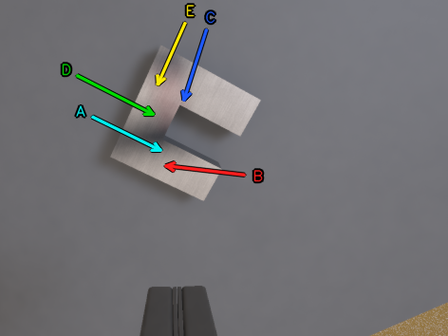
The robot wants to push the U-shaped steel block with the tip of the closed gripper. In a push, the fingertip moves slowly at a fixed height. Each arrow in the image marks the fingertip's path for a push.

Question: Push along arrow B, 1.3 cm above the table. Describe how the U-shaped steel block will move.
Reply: It slides, and turns clockwise by about 40° (seen from above).
